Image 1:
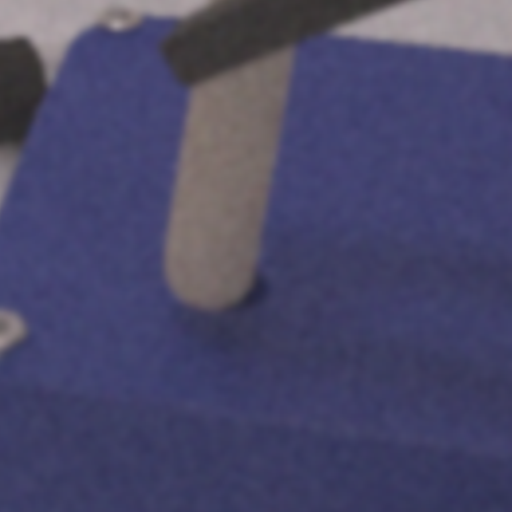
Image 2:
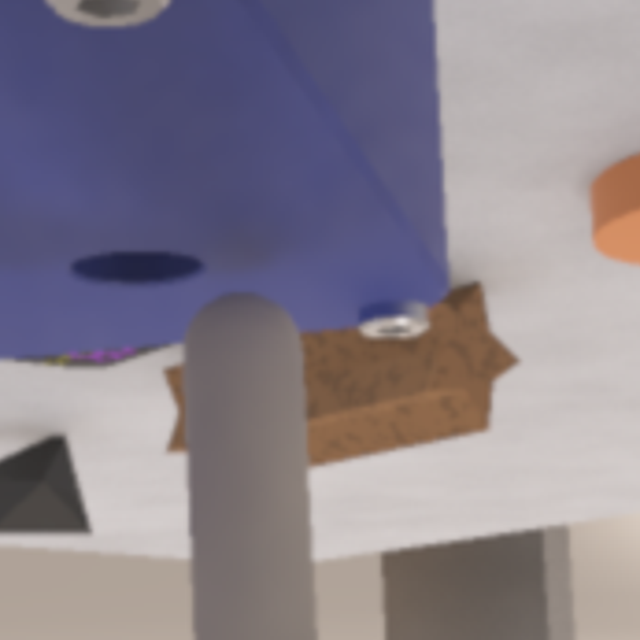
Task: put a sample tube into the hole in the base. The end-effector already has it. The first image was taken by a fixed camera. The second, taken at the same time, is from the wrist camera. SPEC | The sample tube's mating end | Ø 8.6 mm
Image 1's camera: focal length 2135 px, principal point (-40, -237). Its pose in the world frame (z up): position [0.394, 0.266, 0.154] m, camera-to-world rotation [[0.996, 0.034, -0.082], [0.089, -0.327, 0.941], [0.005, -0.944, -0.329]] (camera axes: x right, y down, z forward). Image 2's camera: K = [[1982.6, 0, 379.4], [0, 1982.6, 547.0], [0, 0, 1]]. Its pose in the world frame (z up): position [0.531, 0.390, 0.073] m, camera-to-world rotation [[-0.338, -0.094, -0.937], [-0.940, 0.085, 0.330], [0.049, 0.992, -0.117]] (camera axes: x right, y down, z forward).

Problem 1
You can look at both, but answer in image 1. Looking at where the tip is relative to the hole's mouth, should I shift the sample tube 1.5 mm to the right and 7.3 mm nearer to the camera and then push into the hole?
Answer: Not yet. That move goes the wrong way. Tilt the sample tube's tail end 6 degrees to the left and 2 degrees further from the camera, pivoting on its tip. Shift the sample tube 1.5 mm to the right and 7.3 mm further from the camera. Then guide it straight in.
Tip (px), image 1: (203, 299)
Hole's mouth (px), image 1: (219, 282)
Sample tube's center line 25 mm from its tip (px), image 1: (241, 76)
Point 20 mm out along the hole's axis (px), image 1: (228, 104)
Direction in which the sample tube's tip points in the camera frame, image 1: [-0.10, 0.92, 0.38]
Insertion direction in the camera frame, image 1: [-0.01, 0.94, 0.33]
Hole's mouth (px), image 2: (137, 269)
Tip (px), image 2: (239, 296)
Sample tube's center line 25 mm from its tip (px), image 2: (255, 635)
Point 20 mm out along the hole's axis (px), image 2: (146, 541)
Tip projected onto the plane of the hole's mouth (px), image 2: (238, 262)
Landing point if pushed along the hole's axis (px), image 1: (201, 322)
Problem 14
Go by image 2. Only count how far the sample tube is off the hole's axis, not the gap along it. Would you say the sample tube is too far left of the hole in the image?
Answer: No
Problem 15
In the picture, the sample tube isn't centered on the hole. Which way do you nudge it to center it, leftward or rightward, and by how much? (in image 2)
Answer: Leftward, 7.4 mm
